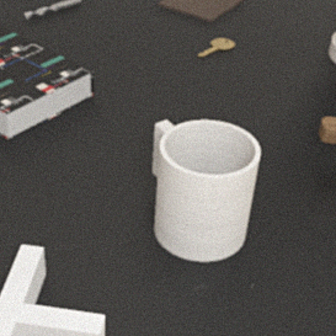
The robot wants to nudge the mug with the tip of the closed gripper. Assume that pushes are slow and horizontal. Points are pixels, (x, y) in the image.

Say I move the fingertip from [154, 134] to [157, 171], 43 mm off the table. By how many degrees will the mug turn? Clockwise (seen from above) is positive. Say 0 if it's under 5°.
-19

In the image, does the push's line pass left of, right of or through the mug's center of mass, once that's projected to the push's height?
Left of it

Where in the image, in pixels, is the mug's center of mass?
[199, 192]

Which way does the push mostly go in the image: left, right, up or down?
down
